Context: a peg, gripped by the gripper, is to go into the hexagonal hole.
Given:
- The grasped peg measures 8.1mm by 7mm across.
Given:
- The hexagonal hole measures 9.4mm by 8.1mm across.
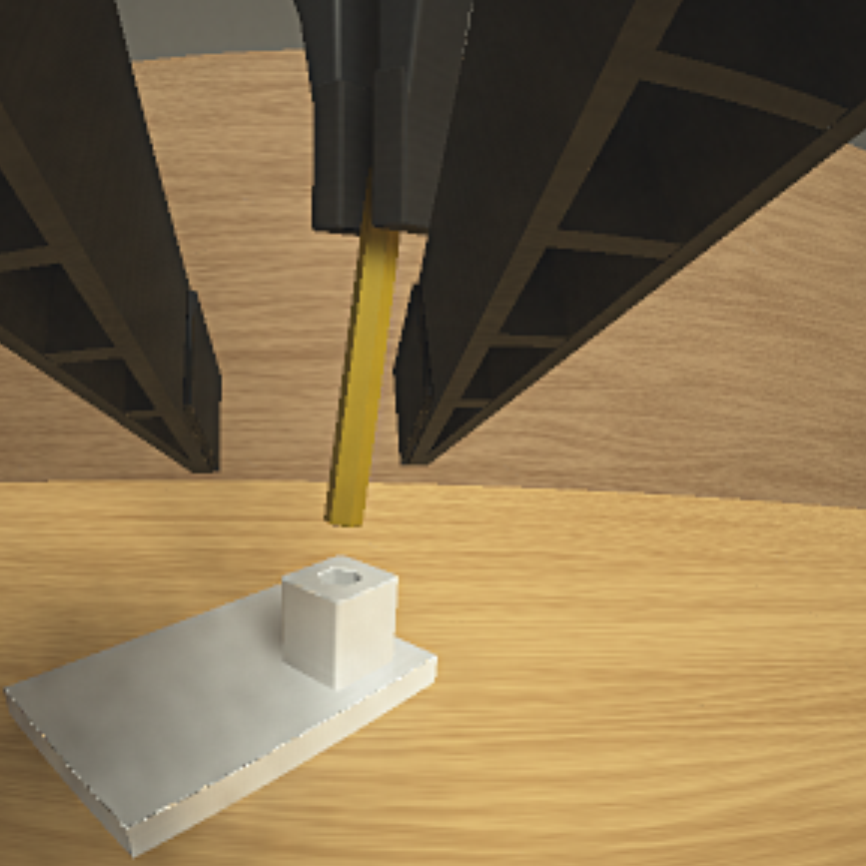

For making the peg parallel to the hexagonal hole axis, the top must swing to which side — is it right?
no
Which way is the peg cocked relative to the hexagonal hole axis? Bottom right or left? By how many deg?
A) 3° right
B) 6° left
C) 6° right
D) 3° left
B
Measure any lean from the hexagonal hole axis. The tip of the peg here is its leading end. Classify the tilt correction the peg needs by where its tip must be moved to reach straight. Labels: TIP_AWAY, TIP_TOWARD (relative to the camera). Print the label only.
TIP_AWAY
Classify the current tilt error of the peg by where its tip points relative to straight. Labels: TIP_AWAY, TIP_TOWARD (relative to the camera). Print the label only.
TIP_TOWARD
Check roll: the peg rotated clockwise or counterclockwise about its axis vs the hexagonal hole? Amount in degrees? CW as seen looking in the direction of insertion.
Unclear from this view: somewhere between 14° clockwise and 22° counterclockwise. A closer look or another angle would help.
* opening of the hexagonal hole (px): x=340, y=576
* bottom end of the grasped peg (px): x=342, y=524
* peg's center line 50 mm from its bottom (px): x=374, y=280
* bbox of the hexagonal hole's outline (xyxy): [319, 568, 360, 584]
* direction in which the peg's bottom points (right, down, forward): [-0.12, 0.97, 0.22]
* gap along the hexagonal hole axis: 11.5 mm
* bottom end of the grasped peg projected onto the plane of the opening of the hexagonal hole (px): x=341, y=575
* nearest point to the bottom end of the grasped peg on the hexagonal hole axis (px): x=341, y=524
